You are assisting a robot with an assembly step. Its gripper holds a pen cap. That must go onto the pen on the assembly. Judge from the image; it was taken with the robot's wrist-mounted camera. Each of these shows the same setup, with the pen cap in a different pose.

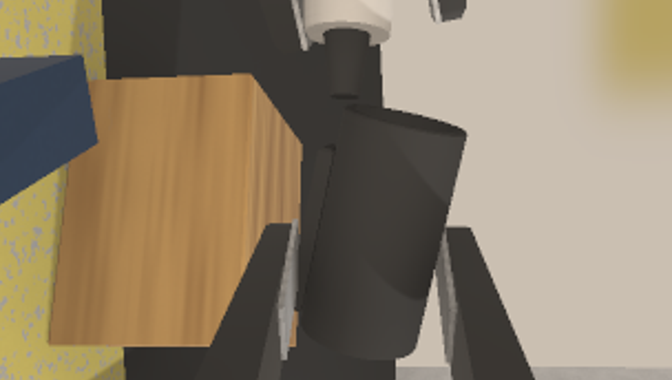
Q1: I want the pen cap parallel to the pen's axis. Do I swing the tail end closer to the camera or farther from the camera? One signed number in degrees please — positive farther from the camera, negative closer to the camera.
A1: -18
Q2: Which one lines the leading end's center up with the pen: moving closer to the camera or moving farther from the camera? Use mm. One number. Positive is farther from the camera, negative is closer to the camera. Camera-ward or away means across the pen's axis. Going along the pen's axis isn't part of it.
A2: 1.4
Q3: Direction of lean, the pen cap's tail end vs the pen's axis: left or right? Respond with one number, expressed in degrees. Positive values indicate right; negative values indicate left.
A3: -10
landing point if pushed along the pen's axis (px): (406, 96)

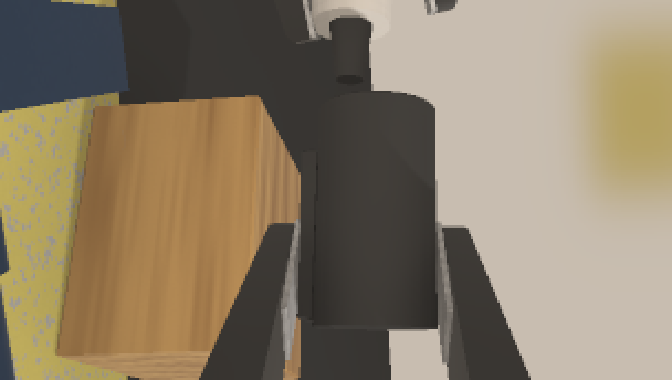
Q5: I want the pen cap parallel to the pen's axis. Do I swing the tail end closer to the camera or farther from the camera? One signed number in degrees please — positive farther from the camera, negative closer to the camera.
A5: 0
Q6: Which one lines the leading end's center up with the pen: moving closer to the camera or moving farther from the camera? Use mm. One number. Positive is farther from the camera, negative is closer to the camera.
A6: 0.1
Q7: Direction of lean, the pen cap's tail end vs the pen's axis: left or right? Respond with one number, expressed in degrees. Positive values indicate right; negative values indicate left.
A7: 0
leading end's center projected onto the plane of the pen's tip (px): (377, 80)

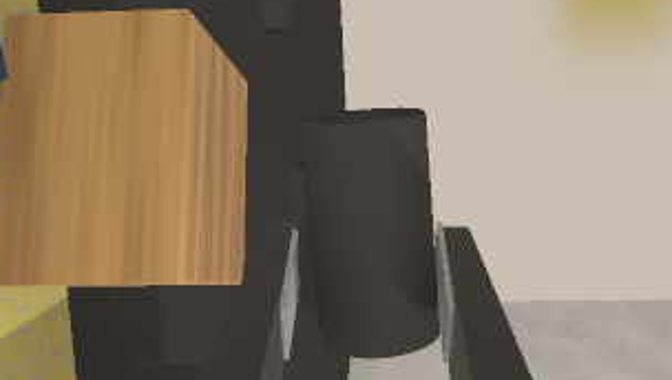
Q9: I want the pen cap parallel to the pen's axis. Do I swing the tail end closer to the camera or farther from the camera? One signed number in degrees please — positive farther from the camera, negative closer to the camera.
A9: -11
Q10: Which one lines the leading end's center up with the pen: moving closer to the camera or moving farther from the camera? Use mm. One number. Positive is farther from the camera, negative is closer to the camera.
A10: -0.7
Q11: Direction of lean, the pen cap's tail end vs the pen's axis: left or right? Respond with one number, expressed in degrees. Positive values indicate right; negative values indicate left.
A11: 7
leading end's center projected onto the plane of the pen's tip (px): (365, 36)

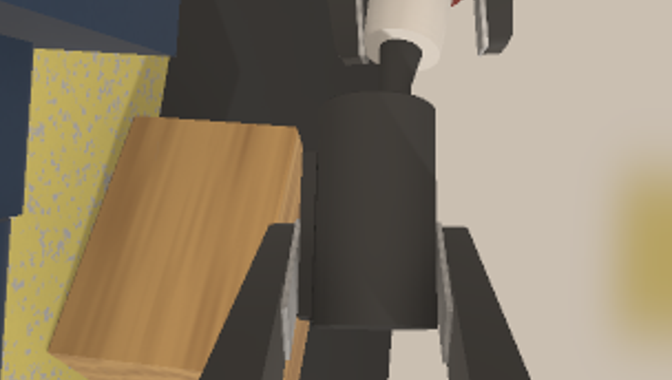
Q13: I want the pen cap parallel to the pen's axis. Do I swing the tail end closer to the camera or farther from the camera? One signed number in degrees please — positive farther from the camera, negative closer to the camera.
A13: -8
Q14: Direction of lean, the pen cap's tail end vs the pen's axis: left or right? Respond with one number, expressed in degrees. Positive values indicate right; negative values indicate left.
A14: 9
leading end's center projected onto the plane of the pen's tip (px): (379, 99)

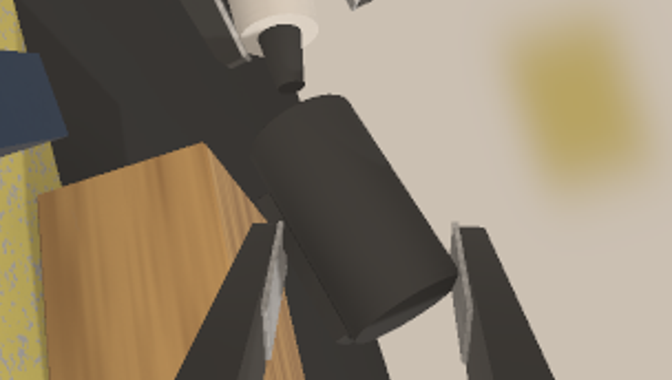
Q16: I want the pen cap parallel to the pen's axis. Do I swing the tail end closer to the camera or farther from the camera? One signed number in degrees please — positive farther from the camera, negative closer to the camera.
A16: 5
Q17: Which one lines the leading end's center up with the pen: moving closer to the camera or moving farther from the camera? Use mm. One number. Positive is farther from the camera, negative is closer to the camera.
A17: -5.2
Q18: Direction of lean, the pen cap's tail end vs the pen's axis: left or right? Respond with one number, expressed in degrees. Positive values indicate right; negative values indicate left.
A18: 16
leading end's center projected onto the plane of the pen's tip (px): (293, 100)
